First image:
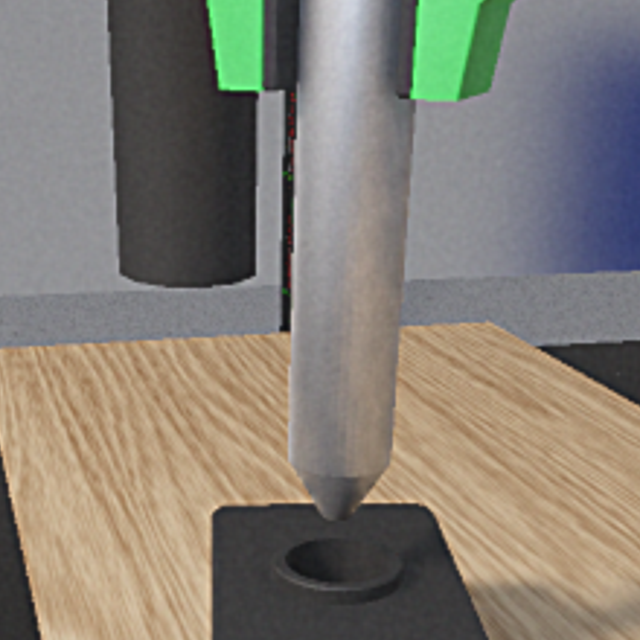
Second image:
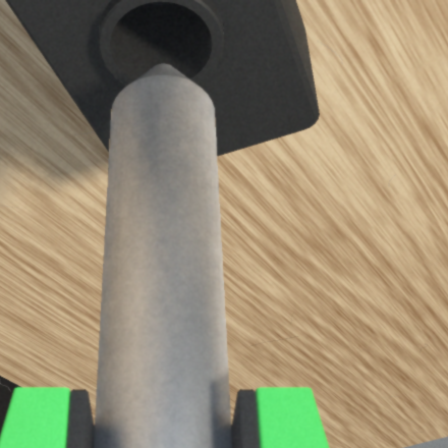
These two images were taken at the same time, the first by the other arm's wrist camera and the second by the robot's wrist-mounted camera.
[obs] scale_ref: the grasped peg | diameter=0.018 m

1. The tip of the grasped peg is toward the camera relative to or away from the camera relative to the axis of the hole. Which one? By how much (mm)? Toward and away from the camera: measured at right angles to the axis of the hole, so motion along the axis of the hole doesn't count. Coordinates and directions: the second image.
toward, 0.8 mm
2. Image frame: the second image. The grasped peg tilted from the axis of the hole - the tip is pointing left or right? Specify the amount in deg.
0°
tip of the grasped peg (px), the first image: (336, 515)
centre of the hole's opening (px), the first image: (337, 560)
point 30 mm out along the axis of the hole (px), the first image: (344, 400)
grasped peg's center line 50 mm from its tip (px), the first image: (350, 223)
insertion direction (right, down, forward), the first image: [-0.02, 0.88, 0.47]
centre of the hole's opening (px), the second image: (161, 46)
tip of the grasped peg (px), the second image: (162, 75)
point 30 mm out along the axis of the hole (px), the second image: (161, 162)
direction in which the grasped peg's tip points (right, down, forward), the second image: [0.00, -0.83, 0.56]
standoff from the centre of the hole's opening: 9.0 mm
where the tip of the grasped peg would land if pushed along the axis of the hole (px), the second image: (162, 43)
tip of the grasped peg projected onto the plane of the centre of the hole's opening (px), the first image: (334, 561)
